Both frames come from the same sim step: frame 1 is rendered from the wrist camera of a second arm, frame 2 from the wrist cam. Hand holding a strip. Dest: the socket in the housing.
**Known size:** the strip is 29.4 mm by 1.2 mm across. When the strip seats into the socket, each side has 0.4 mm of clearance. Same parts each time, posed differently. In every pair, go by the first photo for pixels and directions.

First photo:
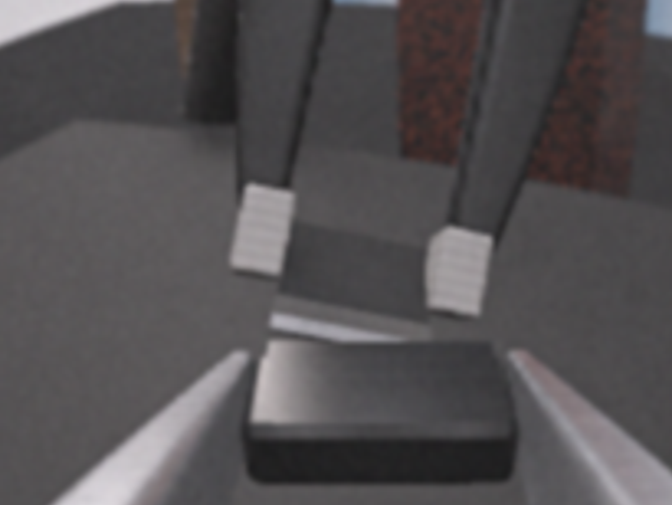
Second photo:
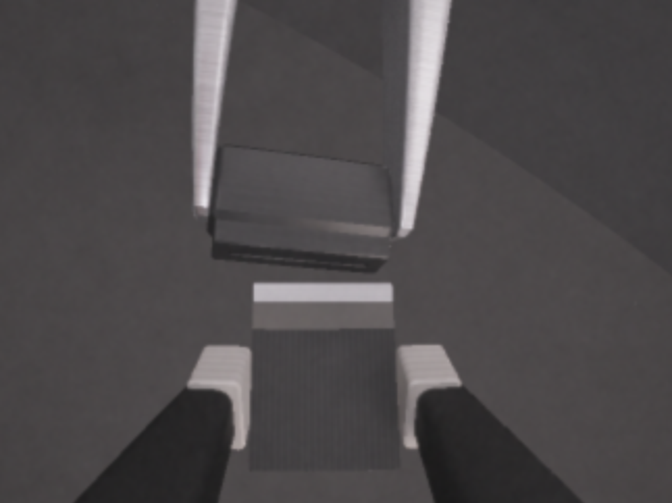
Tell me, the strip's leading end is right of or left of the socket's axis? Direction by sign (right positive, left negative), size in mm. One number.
-5.0
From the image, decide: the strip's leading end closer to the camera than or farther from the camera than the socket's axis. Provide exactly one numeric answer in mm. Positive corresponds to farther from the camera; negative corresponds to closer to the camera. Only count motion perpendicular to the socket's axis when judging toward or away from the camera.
0.2
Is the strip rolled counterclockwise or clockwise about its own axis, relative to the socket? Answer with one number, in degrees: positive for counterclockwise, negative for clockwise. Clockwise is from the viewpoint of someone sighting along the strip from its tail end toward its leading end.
14
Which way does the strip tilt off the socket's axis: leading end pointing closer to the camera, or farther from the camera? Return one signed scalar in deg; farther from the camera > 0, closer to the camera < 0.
1
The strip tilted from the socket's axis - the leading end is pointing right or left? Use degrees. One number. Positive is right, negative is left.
0
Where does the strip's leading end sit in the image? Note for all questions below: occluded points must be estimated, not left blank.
[351, 345]

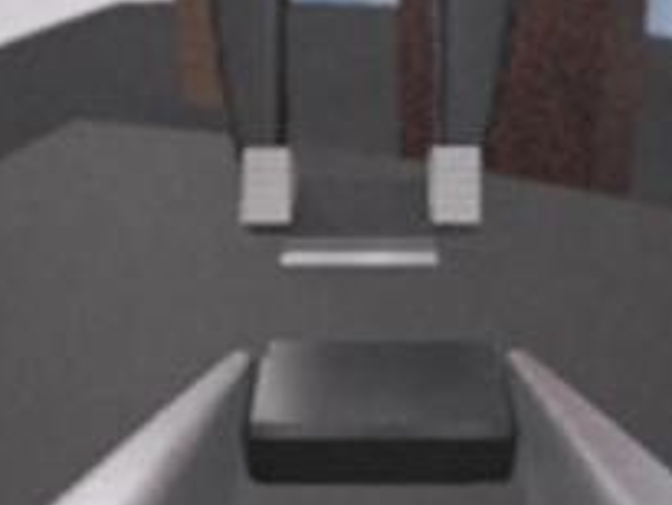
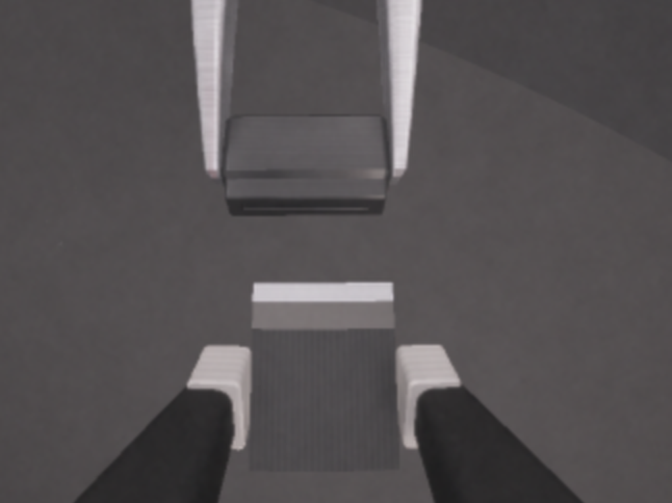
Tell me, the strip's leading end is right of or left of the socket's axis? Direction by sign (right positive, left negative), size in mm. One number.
-4.1
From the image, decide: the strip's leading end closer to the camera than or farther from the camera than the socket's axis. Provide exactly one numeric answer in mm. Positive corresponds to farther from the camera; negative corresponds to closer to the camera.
-6.4
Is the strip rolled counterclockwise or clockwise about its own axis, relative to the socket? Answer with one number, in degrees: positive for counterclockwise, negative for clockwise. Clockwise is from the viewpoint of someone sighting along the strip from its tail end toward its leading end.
0
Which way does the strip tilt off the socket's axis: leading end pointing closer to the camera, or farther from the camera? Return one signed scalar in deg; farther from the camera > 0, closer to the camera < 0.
0
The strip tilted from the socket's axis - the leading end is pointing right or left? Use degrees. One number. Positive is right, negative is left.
0
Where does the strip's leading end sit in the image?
[359, 265]

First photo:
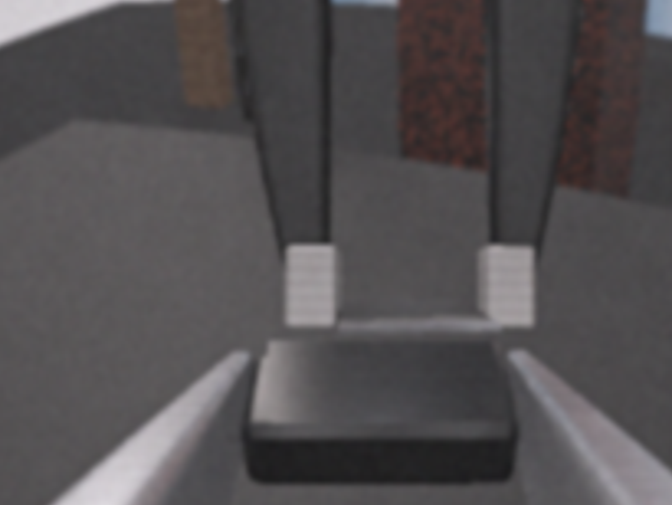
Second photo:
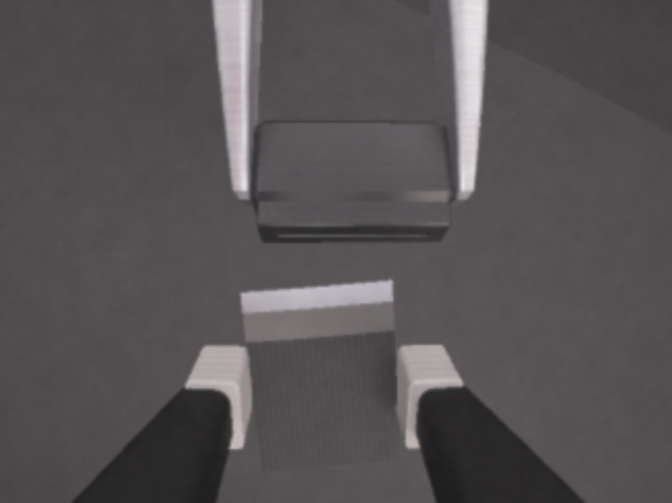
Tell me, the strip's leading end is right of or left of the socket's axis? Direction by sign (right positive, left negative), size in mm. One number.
7.6
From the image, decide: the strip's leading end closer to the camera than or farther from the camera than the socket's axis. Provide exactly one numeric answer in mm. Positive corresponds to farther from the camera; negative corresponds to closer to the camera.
0.6
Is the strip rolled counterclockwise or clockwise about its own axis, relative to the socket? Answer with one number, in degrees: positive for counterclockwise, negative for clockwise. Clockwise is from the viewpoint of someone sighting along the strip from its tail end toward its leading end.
0
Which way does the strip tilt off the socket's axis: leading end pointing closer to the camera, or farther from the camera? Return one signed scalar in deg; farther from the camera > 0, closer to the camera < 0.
-26
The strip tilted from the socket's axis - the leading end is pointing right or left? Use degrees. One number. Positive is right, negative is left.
6
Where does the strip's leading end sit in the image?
[421, 328]

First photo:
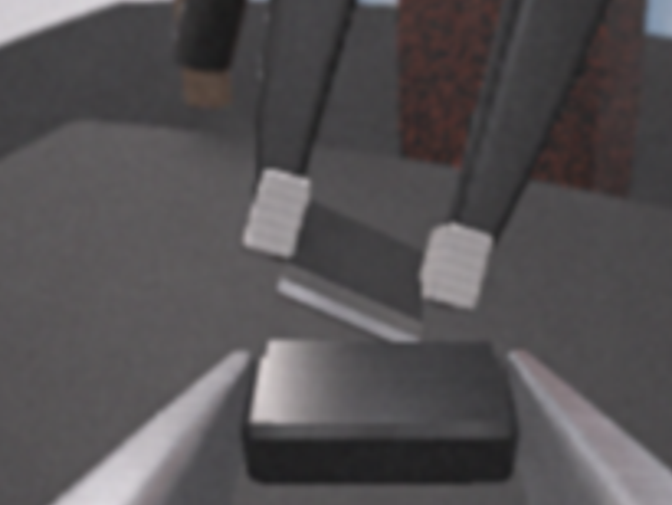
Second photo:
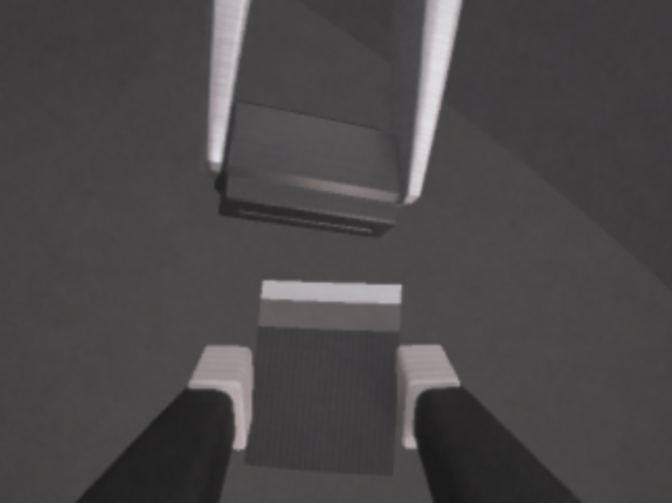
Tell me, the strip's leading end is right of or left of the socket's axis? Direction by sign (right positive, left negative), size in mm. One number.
-5.6
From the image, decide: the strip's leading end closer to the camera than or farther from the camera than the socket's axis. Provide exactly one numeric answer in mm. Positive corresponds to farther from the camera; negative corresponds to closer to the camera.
1.3
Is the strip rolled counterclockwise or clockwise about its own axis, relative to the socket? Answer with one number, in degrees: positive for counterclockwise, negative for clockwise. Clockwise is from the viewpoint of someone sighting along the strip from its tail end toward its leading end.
26
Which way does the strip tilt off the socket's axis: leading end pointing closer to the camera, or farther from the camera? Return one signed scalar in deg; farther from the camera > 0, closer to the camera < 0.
0
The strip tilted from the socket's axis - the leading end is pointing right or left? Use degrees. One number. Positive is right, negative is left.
-4
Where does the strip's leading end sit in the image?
[349, 324]

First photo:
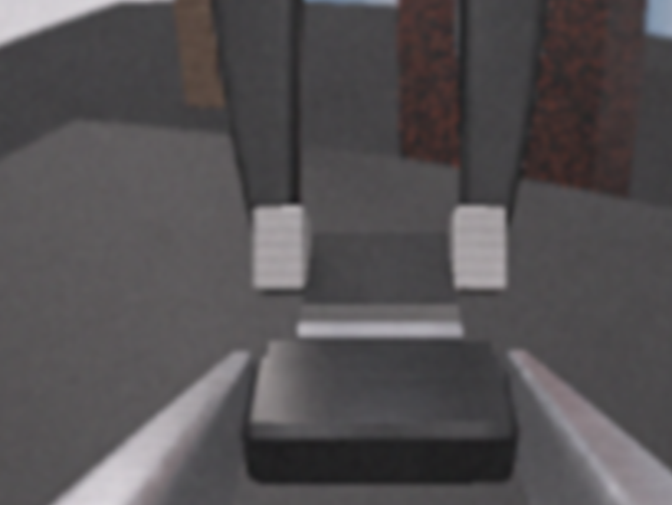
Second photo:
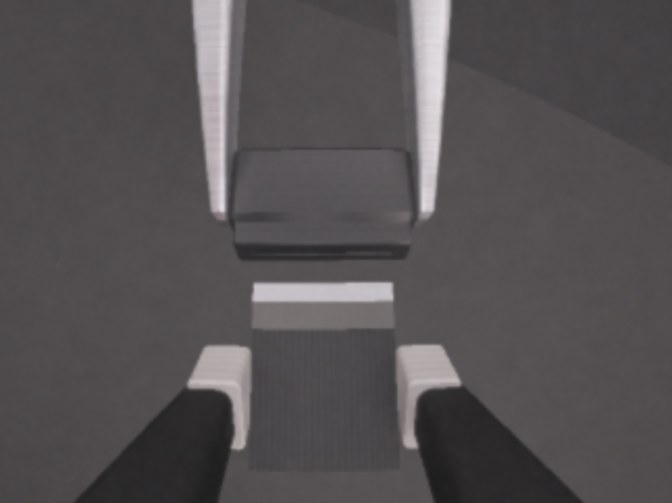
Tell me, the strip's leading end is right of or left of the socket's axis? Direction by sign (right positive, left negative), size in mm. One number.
0.0
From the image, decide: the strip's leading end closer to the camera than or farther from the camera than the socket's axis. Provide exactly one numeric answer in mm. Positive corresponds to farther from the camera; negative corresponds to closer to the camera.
0.0
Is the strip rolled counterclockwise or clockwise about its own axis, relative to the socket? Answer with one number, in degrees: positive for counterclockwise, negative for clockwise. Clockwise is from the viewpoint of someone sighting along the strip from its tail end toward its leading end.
0
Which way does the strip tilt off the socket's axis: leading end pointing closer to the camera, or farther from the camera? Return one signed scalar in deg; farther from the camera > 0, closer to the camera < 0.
0
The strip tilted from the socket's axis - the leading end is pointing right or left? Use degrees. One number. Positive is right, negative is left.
0
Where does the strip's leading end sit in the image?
[380, 338]
